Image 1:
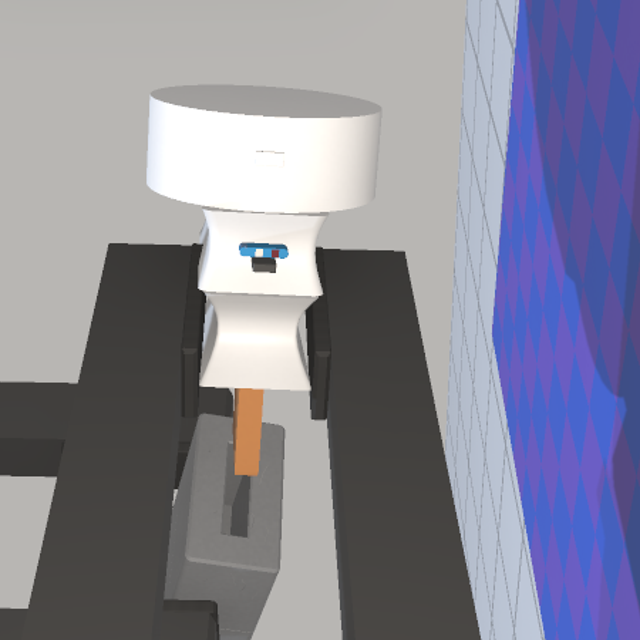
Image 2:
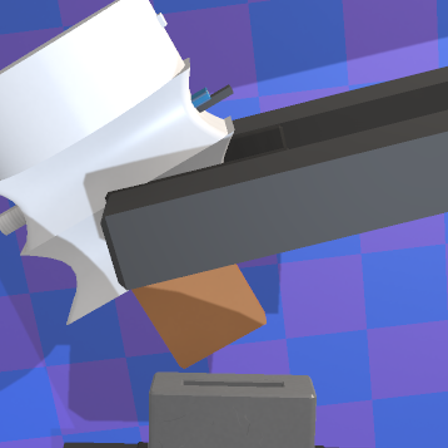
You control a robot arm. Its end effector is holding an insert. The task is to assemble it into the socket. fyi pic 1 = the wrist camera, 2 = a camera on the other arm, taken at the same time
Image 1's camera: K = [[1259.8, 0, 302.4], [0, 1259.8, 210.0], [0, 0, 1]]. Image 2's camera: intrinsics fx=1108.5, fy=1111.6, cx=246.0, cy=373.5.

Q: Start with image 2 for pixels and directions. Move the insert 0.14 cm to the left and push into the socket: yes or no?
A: No. That move goes the wrong way. Tilt the insert's rear end 30.9° to the right and 9.4° further from the camera, pivoting on its tip. Shift the insert 0.14 cm to the right. Then guide it straight in.

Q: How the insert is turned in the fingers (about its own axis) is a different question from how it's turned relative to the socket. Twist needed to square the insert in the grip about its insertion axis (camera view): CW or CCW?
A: CW

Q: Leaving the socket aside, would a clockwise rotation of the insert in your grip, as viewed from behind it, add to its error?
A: No
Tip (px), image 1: [244, 453]
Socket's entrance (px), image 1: [238, 487]
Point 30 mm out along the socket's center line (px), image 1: [282, 359]
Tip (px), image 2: [224, 343]
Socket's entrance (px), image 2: [232, 383]
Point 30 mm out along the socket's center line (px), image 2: [237, 190]
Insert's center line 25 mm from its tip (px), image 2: [141, 205]
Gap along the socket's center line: 0.65 cm
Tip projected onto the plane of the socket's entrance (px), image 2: [223, 383]
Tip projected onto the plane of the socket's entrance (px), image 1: [236, 479]

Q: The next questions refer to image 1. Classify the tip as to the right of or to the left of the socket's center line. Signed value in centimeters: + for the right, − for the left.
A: -0.07

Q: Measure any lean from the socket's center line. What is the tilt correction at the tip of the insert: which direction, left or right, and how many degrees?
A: Left, 14.2°

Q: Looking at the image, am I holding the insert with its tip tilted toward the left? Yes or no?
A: No
